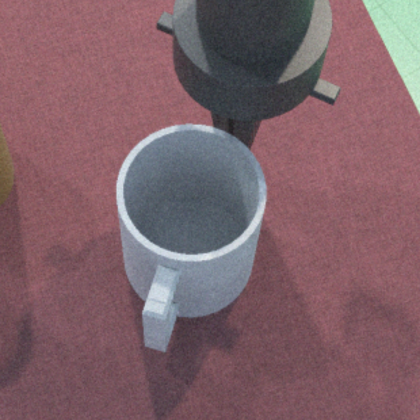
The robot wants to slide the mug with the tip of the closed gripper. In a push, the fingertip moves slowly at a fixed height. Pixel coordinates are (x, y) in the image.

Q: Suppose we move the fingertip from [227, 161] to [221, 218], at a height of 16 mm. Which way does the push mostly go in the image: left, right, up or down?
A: down

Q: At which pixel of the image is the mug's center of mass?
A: [186, 239]

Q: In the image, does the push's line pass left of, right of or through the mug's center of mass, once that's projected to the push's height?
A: Right of it

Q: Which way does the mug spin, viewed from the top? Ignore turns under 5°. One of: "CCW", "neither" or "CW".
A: CW
